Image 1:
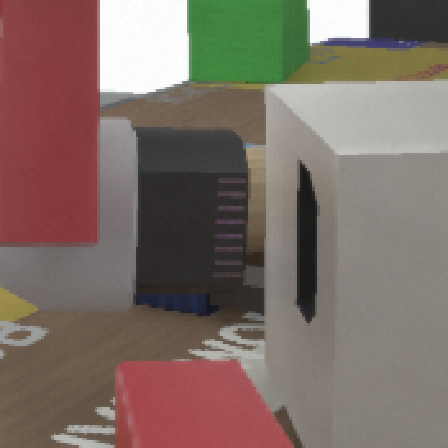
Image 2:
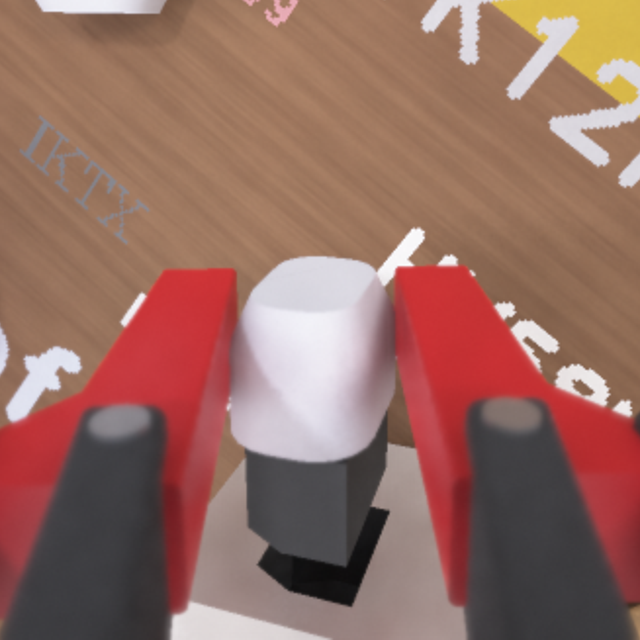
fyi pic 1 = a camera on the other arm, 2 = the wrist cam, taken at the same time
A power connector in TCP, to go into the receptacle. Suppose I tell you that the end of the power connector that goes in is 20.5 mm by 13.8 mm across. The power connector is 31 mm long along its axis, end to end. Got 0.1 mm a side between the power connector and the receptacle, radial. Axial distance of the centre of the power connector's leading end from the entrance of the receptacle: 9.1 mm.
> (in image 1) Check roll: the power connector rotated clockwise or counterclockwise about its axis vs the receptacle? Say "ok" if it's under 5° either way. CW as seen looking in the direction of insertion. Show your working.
Across its tip, its midline runs from (234, 290) to (242, 138)
Matched to the receptacle, that would run from (234, 290) to (242, 138)
So it's rolled about 0°
Answer: ok
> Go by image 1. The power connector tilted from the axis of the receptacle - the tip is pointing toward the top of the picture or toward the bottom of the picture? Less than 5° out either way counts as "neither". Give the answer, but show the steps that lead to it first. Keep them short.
Tip at (238, 215)
10 mm back along its center line: (162, 215)
If it were straight, that would be at (162, 218)
The difference has a component of 3.3 px toward the top of the picture
At about 7.69 px/mm, that's 3.3 / 7.69 = 0.4 mm
Its rear end leans asin(0.4 / 10) = 2° that way, so its tip points toward the bottom of the picture
Answer: neither
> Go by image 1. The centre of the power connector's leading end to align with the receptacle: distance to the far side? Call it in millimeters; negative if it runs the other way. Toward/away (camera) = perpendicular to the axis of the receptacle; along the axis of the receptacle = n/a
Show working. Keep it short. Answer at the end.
Image 1: tip at (238, 215), receptacle at (306, 246)
Image 2: tip at (317, 503), receptacle at (323, 543)
Let g be the gap along the axis, d the offset away from image 1's camera, and s the offset downward in image 1
s ≈ -4.4 mm
In image 1 it looks 8.8 mm out along the axis: 0.98 g + 0.18 d = 8.8
In image 2 it looks -1.0 mm across the axis (right is positive): 1.0 d + 0.02 s = -1.0
Solving: g = 9.1 mm, d = -0.9 mm
Answer: 0.9
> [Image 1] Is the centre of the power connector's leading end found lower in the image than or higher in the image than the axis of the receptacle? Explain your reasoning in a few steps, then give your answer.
Tip at (238, 215), receptacle at (306, 246)
Gap along the axis ≈ 9.1 mm
Pushed straight in, it lands at (306, 213)
Its miss has a component of 33.1 px toward the top of the picture
Scale that way ≈ 7.59 px/mm
Offset = 33.1 / 7.59 = 4.4 mm
Answer: higher
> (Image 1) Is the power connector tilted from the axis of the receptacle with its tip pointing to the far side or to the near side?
far side
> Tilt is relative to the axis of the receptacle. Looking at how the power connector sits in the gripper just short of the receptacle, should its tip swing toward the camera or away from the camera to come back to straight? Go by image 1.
Its tip should swing 2° toward the camera.
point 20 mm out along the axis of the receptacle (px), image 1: (155, 252)
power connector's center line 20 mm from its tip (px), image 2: (316, 365)
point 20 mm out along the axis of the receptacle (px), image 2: (329, 411)
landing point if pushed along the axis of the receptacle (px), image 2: (315, 564)
